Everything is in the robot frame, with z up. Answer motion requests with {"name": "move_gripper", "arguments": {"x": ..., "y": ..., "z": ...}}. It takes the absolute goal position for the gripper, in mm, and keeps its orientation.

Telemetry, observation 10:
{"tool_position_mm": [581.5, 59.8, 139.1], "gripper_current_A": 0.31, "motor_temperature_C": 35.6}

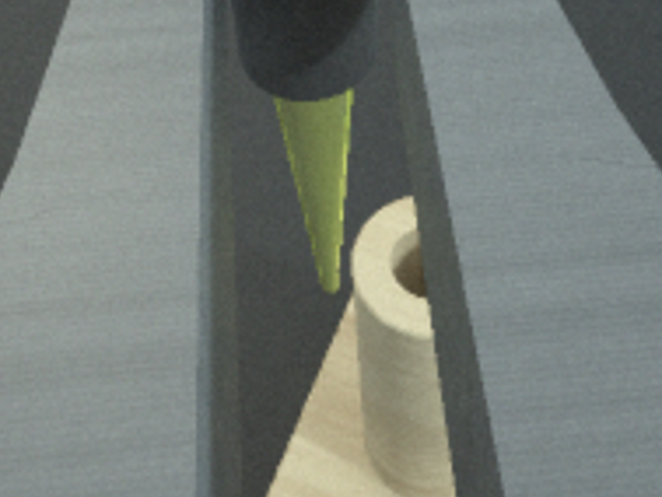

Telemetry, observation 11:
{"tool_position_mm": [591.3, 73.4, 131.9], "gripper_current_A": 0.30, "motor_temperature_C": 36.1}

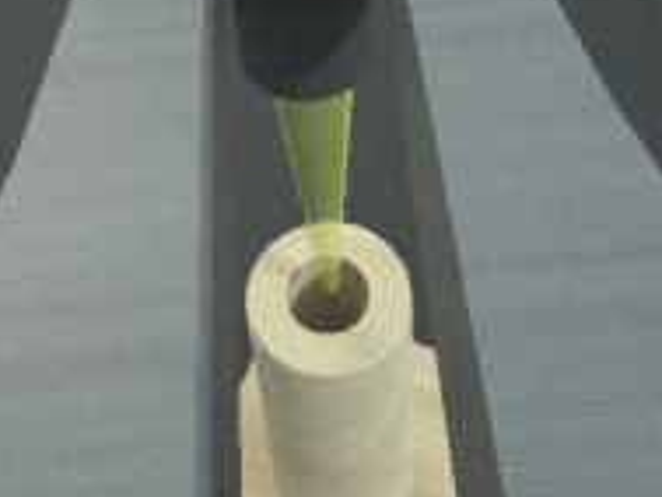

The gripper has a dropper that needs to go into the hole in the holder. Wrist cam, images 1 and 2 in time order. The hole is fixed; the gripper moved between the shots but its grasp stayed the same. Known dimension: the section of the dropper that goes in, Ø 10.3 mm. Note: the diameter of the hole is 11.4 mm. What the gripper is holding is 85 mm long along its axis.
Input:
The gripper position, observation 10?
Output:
[581.5, 59.8, 139.1]

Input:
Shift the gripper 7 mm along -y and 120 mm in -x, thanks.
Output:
{"name": "move_gripper", "arguments": {"x": 471.3, "y": 66.4, "z": 131.9}}

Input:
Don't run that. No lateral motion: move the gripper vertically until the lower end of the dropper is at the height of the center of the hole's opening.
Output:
{"name": "move_gripper", "arguments": {"x": 591.3, "y": 73.4, "z": 130.0}}
